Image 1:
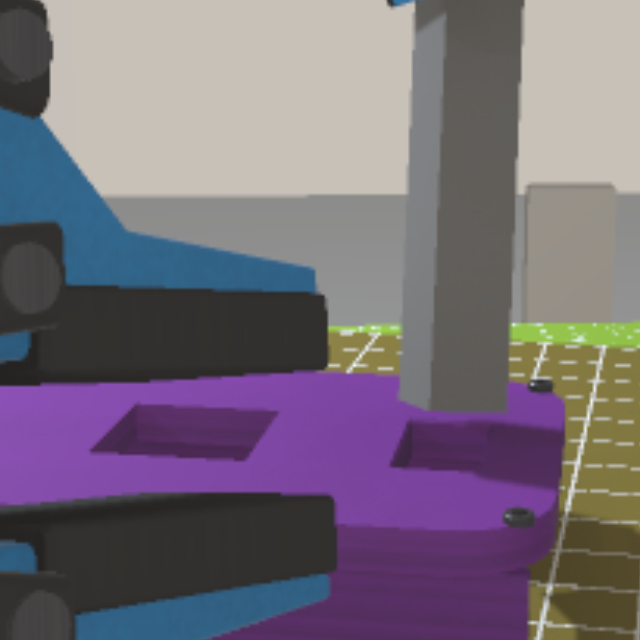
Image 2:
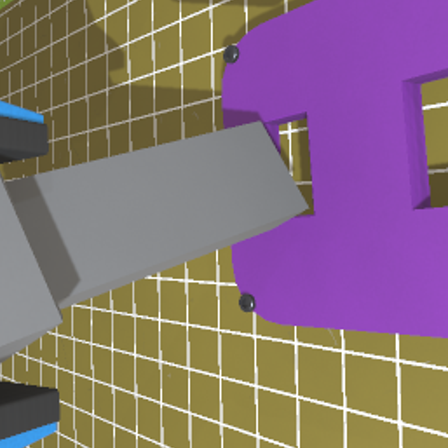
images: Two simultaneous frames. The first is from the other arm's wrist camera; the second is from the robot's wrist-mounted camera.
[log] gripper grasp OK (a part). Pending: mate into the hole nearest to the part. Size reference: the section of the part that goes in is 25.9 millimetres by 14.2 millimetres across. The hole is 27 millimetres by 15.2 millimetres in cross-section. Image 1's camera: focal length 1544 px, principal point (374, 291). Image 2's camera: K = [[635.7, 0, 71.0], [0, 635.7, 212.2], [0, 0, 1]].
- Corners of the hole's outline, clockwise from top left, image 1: (411, 419), (490, 423), (478, 471), (392, 466)
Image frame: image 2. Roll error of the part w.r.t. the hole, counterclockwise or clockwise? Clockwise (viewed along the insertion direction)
Counterclockwise
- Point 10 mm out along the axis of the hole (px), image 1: (443, 391)
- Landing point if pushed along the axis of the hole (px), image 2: (282, 176)
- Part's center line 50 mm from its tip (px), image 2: (120, 221)
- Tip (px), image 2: (266, 175)
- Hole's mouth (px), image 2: (285, 166)
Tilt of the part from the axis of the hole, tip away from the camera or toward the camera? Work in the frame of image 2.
Away
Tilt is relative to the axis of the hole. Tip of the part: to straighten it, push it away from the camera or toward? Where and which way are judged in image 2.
Toward
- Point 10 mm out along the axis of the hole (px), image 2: (259, 165)
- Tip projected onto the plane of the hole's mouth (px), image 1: (450, 439)
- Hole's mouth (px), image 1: (443, 444)
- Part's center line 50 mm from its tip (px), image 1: (461, 135)
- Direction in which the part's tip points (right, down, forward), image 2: [0.82, -0.23, 0.52]
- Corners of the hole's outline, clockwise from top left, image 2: (260, 123), (305, 111), (312, 214), (266, 218)
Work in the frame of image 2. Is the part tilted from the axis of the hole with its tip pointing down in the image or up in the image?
Up
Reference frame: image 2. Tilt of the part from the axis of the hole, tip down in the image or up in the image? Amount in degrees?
Up, 13°
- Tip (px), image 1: (450, 406)
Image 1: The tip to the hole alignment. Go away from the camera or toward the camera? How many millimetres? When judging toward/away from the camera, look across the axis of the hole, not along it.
Toward, 2.5 mm
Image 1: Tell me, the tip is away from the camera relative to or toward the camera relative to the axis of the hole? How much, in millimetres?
Away, 2.5 mm
